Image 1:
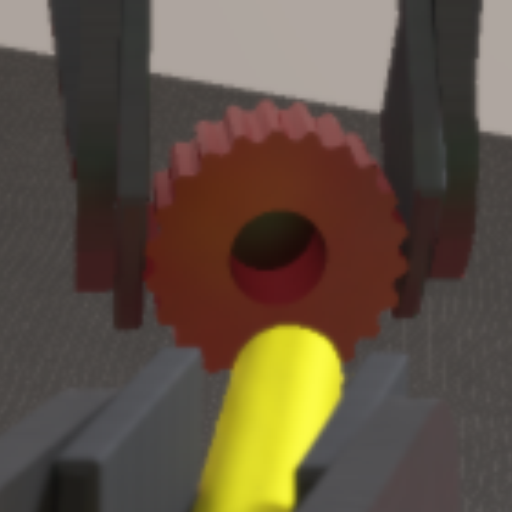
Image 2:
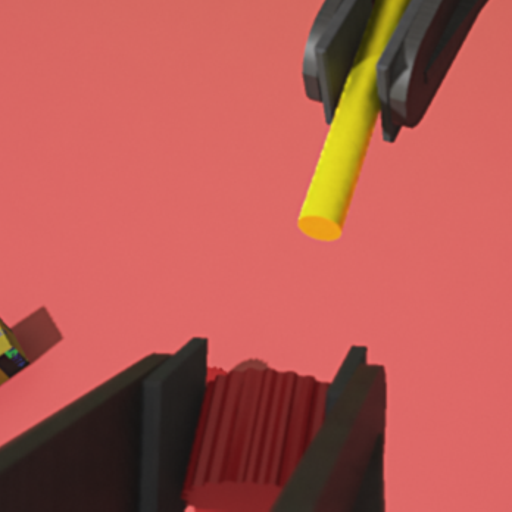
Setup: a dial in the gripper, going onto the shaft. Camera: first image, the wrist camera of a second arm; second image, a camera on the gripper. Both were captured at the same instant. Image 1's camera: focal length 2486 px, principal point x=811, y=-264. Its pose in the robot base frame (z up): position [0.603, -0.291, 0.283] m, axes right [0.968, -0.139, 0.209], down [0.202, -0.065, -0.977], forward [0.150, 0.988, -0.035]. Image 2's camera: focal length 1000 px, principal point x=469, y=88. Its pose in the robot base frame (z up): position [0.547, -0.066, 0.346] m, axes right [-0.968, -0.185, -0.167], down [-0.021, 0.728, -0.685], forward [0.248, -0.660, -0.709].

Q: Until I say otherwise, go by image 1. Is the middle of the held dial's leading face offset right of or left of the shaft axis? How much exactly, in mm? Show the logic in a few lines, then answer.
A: Leading end at x=278, y=258, shaft at x=286, y=380
Gap along the axis ≈ 25.7 mm
Pushed straight on, it lands at x=249, y=365
Its miss has a component of 40.1 px left
Scale that way ≈ 16.89 px/mm
Offset = 40.1 / 16.89 = 2.4 mm
Answer: 2.4 mm left
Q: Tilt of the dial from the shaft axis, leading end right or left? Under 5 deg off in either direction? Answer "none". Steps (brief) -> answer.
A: Leading end at x=278, y=258
10 mm back along its center line: x=269, y=228
If it were straight, that would be at x=287, y=224
The difference has a component of 16.0 px left
At about 13.69 px/mm, that's 16.0 / 13.69 = 1.2 mm
Its back end leans asin(1.2 / 10) = 7° that way, so its leading end points right
Answer: right
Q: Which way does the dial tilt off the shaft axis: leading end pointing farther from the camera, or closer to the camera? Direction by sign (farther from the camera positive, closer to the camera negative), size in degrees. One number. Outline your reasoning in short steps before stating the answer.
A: Leading end at x=278, y=258
10 mm back along its center line: x=269, y=228
If it were straight, that would be at x=287, y=224
The difference has a component of 7.5 px farther from the camera
At about 13.49 px/mm, that's 7.5 / 13.49 = 0.6 mm
Its back end leans asin(0.6 / 10) = 3° that way, so its leading end points closer to the camera
Answer: -3
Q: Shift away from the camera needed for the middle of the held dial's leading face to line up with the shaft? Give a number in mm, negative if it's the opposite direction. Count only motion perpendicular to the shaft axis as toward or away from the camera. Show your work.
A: Image 1: leading end at x=278, y=258, shaft at x=286, y=380
Image 2: leading end at x=278, y=397, shaft at x=319, y=228
Let g be the gap along the axis, d the offset away from image 1's camera, and s the offset to the right in image 1
s ≈ -2.4 mm
In image 1 it looks 8.0 mm out along the axis: 0.29 g - 0.96 d - 0.02 s = 8.0
In image 2 it looks 21.5 mm out along the axis: 0.87 g + 0.44 d + 0.24 s = 21.5
Solving: g = 25.6 mm, d = -0.5 mm
Answer: 0.5
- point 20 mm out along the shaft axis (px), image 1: x=305, y=292
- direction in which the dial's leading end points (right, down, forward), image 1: [0.27, 0.02, -0.96]
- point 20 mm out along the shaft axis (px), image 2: x=276, y=356
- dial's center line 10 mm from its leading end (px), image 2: x=264, y=479
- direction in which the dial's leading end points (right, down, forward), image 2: [0.06, -0.77, 0.63]
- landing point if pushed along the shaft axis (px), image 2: x=333, y=227
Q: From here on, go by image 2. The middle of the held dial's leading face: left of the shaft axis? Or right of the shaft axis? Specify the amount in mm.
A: 1.9 mm right
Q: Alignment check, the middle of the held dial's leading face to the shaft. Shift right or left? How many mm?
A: 1.9 mm left
